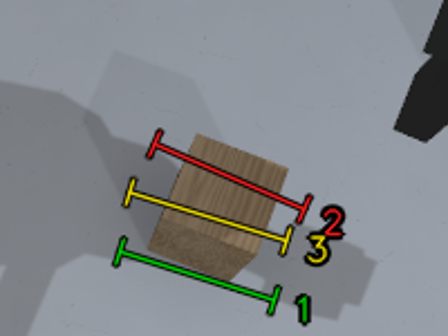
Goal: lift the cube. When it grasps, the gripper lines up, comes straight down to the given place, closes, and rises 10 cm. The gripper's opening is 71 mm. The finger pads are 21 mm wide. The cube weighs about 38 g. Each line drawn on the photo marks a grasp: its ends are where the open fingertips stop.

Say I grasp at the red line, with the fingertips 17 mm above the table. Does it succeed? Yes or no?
Yes
